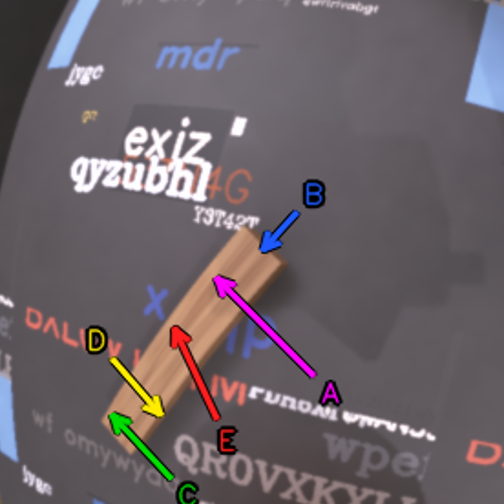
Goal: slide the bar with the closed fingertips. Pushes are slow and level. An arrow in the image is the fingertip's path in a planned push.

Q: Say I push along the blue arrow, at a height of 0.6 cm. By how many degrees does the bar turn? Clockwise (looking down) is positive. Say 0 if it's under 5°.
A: 0
